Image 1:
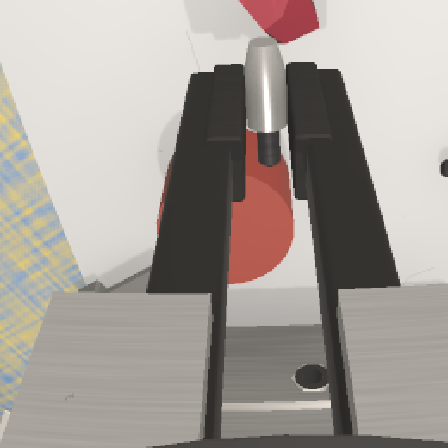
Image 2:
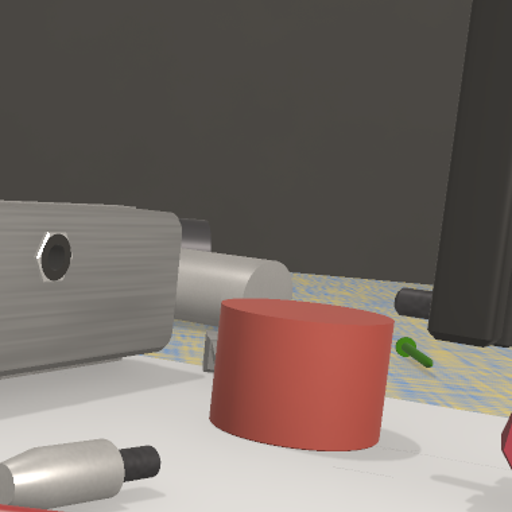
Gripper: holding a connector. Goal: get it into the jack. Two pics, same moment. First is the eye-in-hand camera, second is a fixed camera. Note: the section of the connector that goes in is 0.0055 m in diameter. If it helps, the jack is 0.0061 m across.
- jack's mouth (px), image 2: (56, 257)
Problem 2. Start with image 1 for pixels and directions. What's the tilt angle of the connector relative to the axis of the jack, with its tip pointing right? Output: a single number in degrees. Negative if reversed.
2
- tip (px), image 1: (270, 163)
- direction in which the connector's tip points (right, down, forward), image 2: [-0.81, -0.15, 0.57]
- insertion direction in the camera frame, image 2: [-0.79, -0.16, 0.59]
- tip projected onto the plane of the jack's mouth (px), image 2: (87, 255)
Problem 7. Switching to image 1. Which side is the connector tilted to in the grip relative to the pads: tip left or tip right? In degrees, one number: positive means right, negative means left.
2
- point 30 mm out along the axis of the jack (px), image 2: (166, 274)
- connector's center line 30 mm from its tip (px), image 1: (263, 48)
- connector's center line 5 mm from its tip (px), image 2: (423, 304)
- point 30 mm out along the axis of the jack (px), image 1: (315, 303)
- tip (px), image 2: (397, 300)
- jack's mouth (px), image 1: (312, 376)
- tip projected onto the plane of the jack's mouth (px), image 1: (273, 378)
